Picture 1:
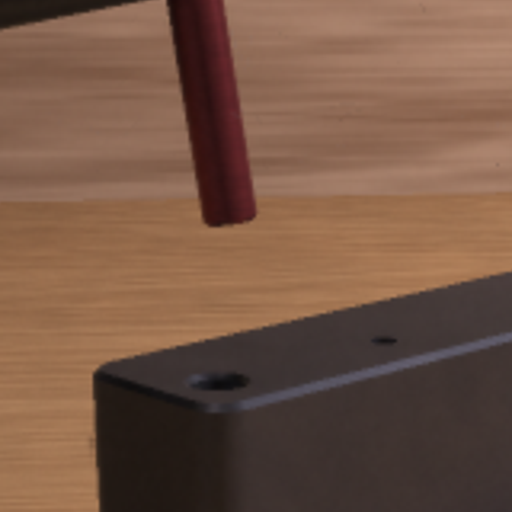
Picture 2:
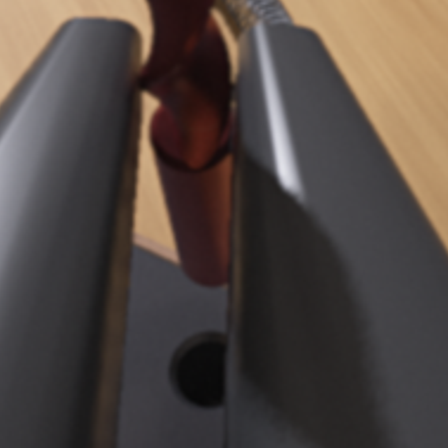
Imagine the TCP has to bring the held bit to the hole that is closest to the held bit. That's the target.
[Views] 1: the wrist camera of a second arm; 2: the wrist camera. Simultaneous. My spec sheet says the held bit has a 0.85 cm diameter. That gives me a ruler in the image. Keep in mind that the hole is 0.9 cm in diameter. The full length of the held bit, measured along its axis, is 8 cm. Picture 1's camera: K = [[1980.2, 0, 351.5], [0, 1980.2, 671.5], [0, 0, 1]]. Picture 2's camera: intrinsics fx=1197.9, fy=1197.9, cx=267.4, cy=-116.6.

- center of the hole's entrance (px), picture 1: (217, 381)
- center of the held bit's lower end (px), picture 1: (231, 223)
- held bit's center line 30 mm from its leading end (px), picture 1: (198, 19)
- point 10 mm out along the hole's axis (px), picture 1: (216, 319)
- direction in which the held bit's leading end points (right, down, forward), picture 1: [0.15, 0.95, 0.28]
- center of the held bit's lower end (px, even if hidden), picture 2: (214, 253)
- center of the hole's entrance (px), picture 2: (210, 371)
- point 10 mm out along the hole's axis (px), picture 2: (211, 335)
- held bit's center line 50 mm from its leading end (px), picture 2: (181, 56)
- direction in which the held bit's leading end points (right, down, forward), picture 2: [0.02, 0.58, 0.82]
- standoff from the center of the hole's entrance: 25 mm
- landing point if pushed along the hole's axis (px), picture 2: (211, 349)
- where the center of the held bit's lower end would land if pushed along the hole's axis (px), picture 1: (234, 383)
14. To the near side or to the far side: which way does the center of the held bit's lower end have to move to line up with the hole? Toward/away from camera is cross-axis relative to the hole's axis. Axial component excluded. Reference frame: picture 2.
near side
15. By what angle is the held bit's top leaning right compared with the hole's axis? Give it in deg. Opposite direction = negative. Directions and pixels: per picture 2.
-4
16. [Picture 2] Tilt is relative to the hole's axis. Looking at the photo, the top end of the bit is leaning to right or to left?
left
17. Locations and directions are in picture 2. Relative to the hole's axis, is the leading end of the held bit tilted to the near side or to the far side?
far side
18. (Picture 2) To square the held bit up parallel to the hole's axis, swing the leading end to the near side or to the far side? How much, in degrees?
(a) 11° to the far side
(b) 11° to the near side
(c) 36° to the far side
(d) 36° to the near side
b
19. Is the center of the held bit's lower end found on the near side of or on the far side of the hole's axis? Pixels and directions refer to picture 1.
near side
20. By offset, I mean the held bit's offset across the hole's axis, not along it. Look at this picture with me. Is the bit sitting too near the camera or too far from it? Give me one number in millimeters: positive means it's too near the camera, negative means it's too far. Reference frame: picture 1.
+1 mm
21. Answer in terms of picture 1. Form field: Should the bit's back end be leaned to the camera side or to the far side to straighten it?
The back end should be leaned 8° to the camera side.
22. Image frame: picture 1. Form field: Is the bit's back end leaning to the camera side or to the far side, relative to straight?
The back end leans 8° to the far side.
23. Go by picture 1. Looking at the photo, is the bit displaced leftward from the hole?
No
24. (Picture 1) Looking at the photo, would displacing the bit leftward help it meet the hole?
Yes
